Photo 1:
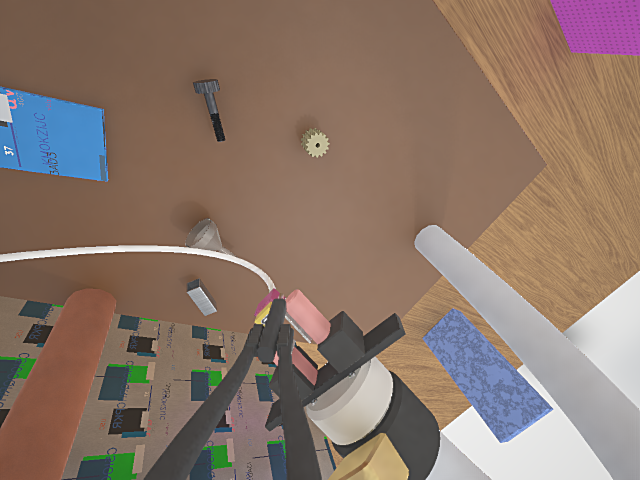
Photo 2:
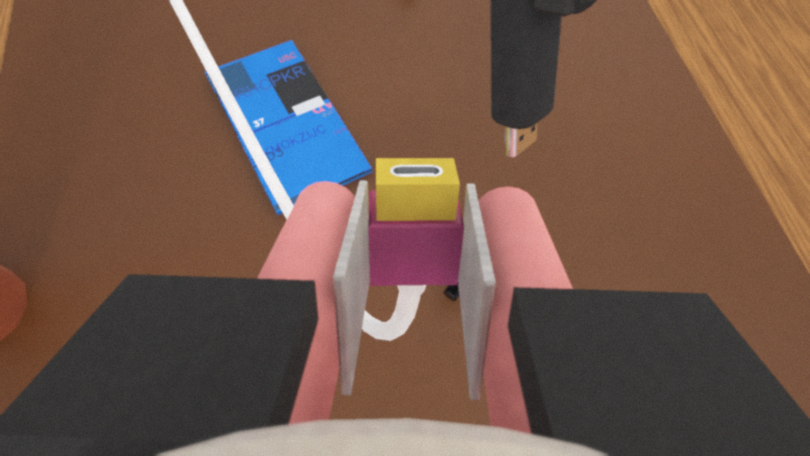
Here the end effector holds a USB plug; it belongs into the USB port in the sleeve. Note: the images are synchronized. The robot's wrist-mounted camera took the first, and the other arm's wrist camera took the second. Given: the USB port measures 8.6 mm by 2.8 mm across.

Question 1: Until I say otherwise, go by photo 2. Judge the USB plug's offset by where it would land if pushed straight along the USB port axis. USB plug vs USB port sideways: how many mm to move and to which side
18.5 mm, left
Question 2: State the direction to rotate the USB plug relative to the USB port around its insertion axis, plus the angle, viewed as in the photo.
clockwise, 43°
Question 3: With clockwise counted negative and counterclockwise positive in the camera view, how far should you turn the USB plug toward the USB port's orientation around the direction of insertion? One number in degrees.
-43°
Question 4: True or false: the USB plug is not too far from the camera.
False
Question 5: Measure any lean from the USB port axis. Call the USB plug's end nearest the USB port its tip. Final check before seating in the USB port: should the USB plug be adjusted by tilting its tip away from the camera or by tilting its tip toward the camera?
It should be adjusted by tilting its tip 5° toward the camera.
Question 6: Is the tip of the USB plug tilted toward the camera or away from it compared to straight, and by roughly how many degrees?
Away from the camera, 5°
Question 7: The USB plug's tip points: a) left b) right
b
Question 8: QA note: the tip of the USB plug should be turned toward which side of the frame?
Left
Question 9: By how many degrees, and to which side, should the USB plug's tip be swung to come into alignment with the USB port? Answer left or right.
8 degrees, left
